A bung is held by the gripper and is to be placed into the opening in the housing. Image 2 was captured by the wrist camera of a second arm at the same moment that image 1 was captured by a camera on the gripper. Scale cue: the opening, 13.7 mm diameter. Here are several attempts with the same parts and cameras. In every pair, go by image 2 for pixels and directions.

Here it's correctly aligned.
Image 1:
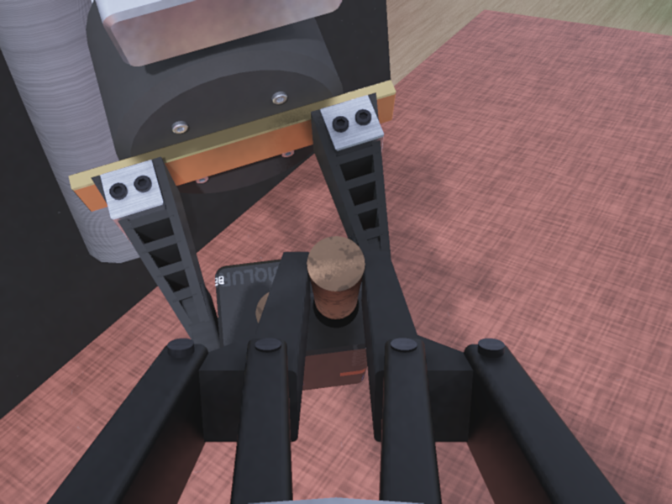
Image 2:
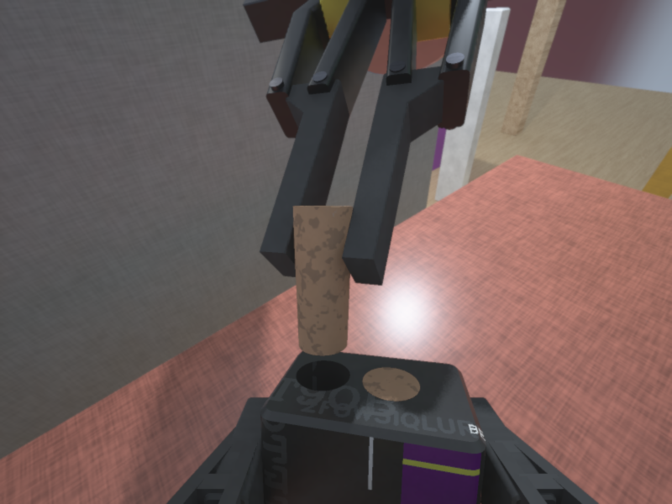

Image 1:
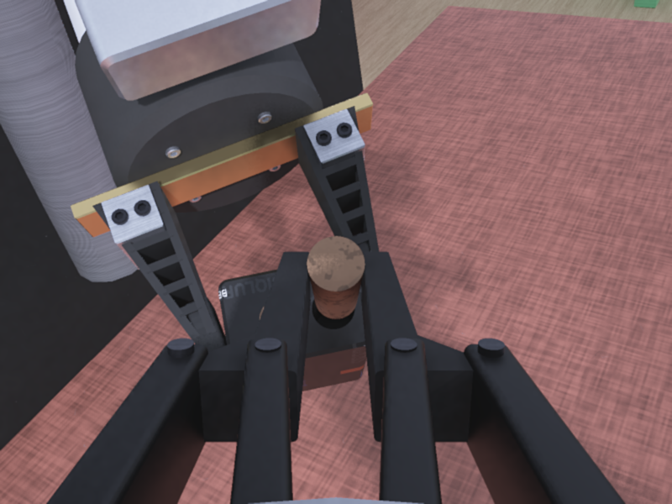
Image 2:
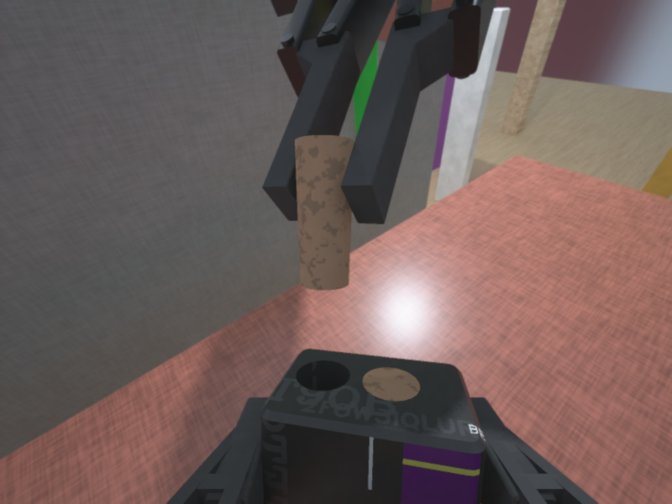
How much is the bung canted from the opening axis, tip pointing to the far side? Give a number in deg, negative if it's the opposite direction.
0
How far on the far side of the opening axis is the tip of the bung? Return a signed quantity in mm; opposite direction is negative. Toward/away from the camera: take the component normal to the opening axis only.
2.7
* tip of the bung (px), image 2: (324, 283)
